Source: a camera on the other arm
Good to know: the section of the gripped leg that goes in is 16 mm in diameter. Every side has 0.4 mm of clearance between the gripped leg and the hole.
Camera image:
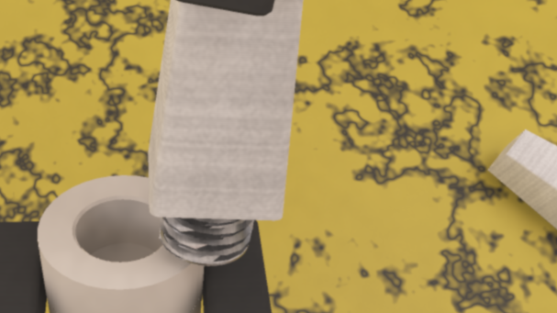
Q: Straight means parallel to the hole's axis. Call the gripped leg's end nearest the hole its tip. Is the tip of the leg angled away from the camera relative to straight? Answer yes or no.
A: no

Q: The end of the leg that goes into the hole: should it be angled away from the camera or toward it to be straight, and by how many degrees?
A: Away from the camera, 4.6°

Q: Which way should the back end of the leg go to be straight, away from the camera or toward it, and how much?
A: Toward the camera, 4.6 degrees.

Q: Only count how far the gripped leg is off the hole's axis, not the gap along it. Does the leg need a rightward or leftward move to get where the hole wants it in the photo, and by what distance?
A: Leftward, 15 mm

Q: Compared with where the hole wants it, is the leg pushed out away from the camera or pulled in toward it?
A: Pulled in

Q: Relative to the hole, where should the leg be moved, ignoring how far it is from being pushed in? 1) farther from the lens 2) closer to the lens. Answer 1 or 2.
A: 1

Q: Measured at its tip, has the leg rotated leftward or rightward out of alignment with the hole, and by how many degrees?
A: Leftward, 3.0°

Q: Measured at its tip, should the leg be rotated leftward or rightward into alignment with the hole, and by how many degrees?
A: Rightward, 3.0°

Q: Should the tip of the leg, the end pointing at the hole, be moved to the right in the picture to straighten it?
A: Yes
